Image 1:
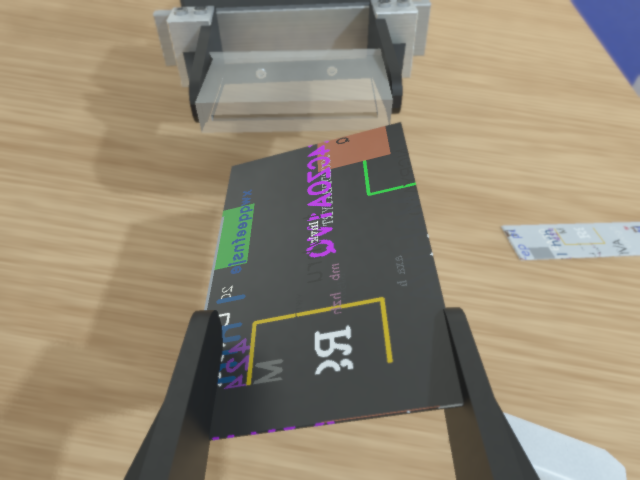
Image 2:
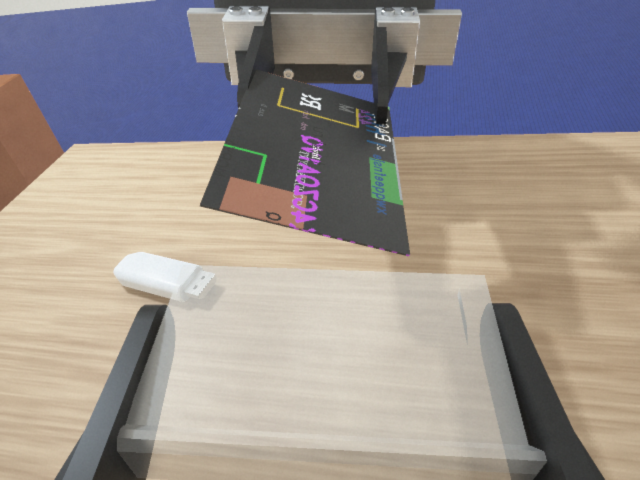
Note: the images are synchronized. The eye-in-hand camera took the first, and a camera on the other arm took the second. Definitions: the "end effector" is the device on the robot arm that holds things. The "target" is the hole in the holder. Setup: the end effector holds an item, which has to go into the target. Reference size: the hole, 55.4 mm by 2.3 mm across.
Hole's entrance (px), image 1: [294, 116]
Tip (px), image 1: [313, 145]
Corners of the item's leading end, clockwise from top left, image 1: [235, 164], [396, 122], [396, 125], [236, 166]
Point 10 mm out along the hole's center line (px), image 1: [293, 132]
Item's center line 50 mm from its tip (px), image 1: [314, 271]
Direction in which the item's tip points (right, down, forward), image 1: [-0.01, -0.72, 0.69]
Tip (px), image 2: [307, 231]
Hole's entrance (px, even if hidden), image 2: [331, 286]
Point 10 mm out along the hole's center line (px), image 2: [332, 254]
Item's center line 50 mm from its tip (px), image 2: [318, 134]
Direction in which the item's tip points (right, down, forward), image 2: [-0.05, 0.65, -0.76]
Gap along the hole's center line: 17.8 mm
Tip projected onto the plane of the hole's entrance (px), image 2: [301, 286]
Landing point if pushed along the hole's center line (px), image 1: [314, 116]
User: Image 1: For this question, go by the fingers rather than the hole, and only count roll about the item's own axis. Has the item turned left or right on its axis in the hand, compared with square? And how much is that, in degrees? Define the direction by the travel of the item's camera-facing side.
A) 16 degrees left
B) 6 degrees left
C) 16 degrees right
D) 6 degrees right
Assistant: A
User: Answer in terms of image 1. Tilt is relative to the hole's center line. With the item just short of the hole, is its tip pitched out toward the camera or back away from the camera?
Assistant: Out toward the camera
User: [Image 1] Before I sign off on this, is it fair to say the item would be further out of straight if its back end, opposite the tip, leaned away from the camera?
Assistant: Yes
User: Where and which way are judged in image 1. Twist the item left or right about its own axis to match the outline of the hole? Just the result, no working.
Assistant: Right
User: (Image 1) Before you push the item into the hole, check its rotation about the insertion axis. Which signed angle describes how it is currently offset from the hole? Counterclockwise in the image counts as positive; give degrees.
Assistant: +16°
